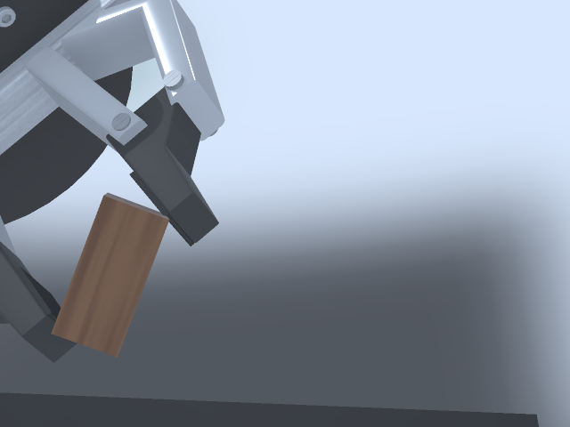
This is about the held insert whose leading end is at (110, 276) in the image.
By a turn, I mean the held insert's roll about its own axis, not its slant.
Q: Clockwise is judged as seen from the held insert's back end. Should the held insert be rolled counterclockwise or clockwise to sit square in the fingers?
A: Counterclockwise
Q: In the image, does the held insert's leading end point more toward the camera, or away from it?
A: Toward
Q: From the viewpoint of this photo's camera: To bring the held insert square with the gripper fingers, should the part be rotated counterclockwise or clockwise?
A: Clockwise
